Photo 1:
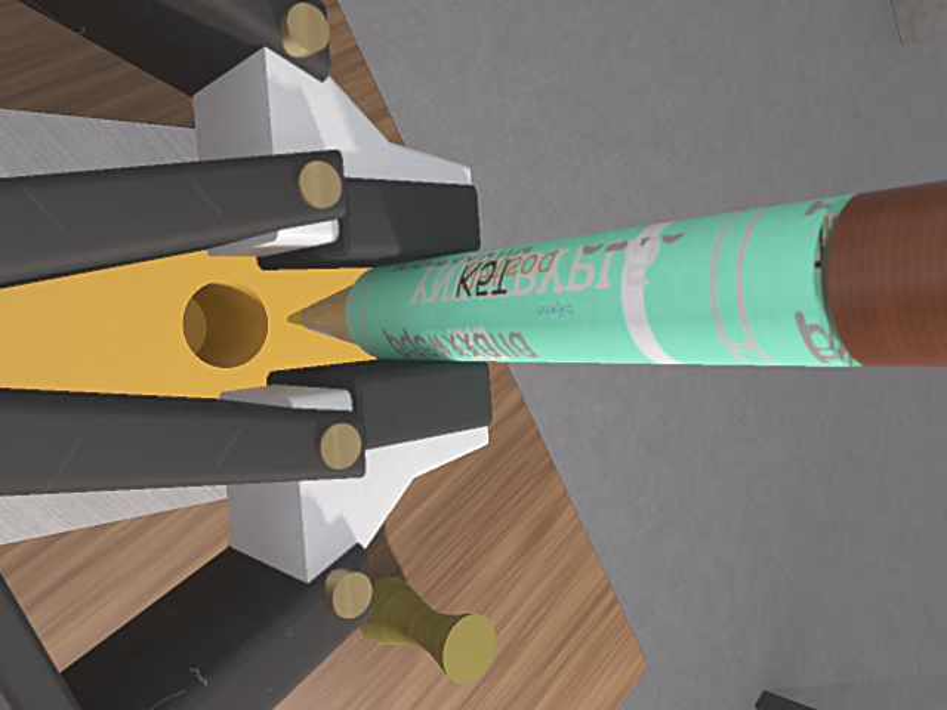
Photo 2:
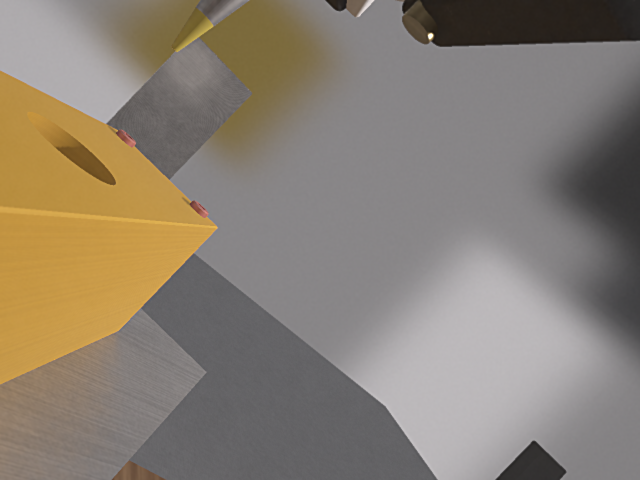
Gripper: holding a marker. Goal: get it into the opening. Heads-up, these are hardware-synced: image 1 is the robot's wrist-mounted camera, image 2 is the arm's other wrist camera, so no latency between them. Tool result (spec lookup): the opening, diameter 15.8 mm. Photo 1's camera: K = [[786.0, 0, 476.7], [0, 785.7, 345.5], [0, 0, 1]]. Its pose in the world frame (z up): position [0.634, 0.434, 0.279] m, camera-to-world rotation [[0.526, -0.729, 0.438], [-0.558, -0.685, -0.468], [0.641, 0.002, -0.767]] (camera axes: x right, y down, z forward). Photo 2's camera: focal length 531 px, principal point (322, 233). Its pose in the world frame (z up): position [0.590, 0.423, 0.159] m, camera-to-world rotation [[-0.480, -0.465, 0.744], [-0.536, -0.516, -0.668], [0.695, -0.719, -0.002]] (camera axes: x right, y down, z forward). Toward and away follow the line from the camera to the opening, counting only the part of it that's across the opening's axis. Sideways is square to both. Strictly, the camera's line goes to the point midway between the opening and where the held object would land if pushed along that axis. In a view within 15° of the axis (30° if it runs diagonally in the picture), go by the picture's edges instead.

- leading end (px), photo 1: (290, 319)
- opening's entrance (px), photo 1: (226, 324)
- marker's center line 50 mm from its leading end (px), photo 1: (499, 305)
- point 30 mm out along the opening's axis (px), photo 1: (306, 320)
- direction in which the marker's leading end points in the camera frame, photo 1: [-0.64, 0.01, 0.77]
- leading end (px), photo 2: (173, 49)
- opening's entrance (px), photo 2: (73, 149)
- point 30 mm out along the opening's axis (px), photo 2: (210, 8)
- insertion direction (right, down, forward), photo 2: [-0.69, 0.72, 0.00]
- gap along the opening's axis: 21.7 mm
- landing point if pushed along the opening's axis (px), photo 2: (77, 149)
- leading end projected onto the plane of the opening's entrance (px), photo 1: (235, 322)
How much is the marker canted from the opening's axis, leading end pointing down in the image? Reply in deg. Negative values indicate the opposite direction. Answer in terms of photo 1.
0
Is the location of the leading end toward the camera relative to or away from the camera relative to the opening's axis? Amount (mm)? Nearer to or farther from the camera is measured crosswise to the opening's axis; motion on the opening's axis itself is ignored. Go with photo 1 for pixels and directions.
away, 1.5 mm
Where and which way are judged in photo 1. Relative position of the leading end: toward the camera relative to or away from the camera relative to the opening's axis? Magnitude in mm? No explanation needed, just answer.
away, 1.5 mm
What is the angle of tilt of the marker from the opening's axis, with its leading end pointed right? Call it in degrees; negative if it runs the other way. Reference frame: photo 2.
0
